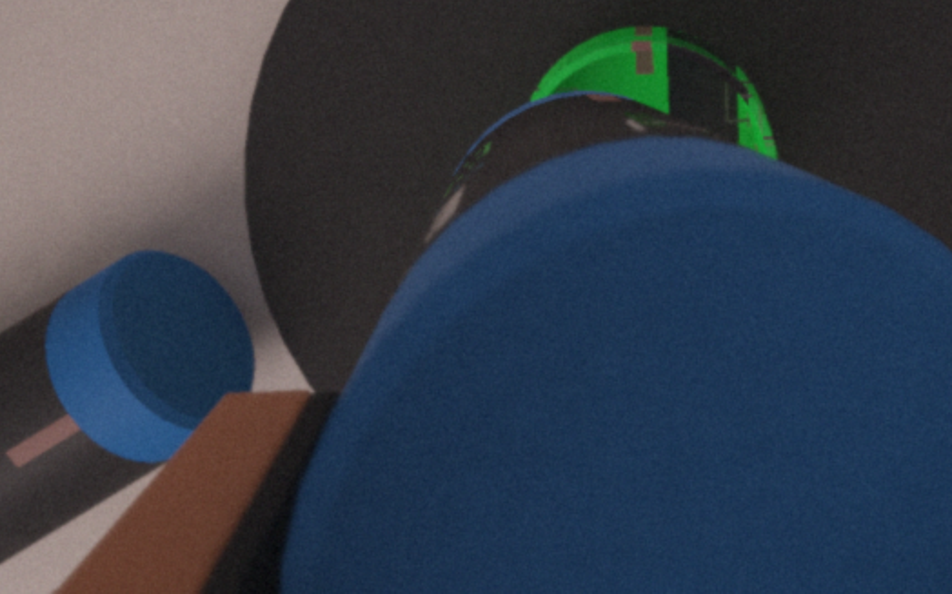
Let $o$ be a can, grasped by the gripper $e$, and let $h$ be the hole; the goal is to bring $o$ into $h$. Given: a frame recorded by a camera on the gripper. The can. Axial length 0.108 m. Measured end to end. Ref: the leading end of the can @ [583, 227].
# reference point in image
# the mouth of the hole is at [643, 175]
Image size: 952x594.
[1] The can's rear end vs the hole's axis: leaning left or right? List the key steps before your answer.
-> Leading end at [583, 227]
50 mm back along its center line: [613, 307]
If it were straight, that would be at [548, 337]
The difference has a component of 64.4 px right
At about 8.07 px/mm, that's 64.4 / 8.07 = 8.0 mm
Its rear end leans asin(8.0 / 50) = 9° that way, so its leading end points left
=> Right

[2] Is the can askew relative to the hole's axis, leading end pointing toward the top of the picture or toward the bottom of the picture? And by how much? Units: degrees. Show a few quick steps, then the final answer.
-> Leading end at [583, 227]
50 mm back along its center line: [613, 307]
If it were straight, that would be at [548, 337]
The difference has a component of 27.0 px toward the top of the picture
At about 7.85 px/mm, that's 27.0 / 7.85 = 3.4 mm
Its rear end leans asin(3.4 / 50) = 4° that way, so its leading end points toward the bottom of the picture
=> Down, 4°

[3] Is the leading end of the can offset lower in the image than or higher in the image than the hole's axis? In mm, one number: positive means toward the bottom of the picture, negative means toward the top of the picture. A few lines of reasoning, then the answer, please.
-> Leading end at [583, 227], hole at [643, 175]
Gap along the axis ≈ 44.3 mm
Pushed straight in, it lands at [600, 175]
Its miss has a component of 1.1 px toward the top of the picture
Scale that way ≈ 4.25 px/mm
Offset = 1.1 / 4.25 = 0.3 mm
=> -0.3

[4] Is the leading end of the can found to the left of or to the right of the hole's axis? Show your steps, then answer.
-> Leading end at [583, 227], hole at [643, 175]
Gap along the axis ≈ 44.3 mm
Pushed straight in, it lands at [600, 175]
Its miss has a component of 43.6 px left
Scale that way ≈ 4.31 px/mm
Offset = 43.6 / 4.31 = 10.1 mm
=> Left

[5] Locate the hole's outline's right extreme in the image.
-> [768, 175]

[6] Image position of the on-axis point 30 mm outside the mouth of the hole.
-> [641, 208]

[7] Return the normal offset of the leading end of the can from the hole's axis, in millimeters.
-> 10.1 mm
